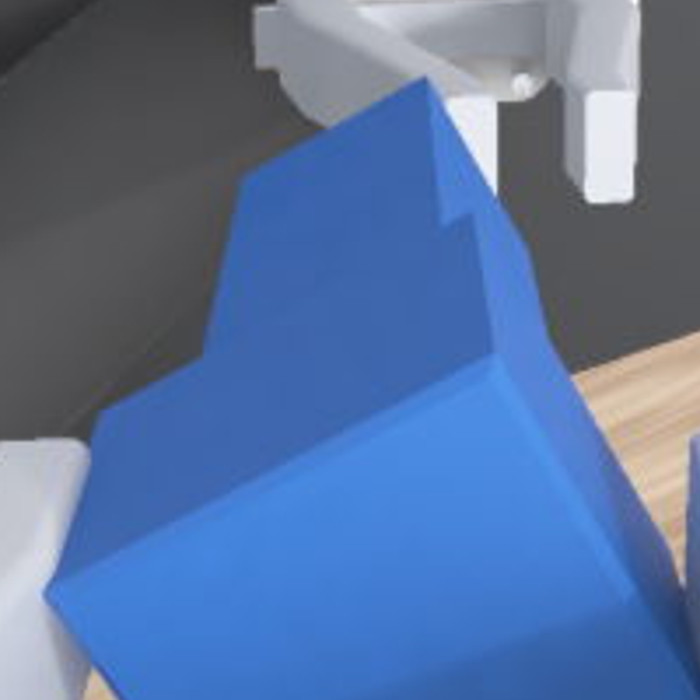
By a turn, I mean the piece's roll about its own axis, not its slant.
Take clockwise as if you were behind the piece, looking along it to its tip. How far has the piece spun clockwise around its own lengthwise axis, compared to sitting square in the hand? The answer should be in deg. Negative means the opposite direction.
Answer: -28.8

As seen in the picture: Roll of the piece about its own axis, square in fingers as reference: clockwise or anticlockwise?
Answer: anticlockwise

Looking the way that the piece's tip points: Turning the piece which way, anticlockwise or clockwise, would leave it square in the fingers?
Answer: clockwise
